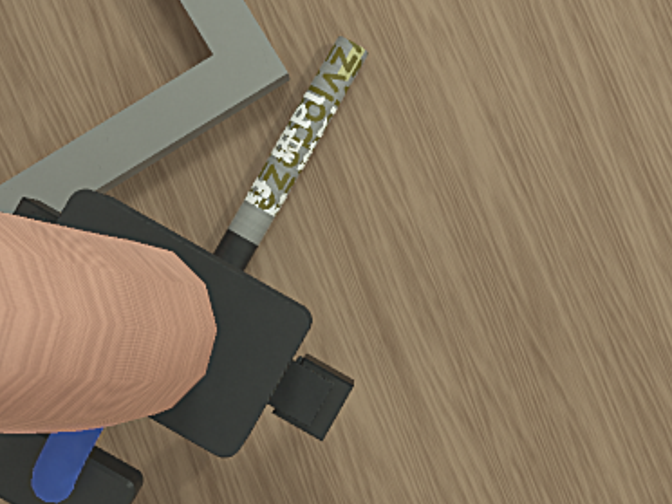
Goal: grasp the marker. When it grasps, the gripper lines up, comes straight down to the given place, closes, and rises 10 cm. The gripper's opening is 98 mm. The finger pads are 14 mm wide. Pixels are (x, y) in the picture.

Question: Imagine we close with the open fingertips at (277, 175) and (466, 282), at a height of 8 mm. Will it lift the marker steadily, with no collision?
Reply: No.
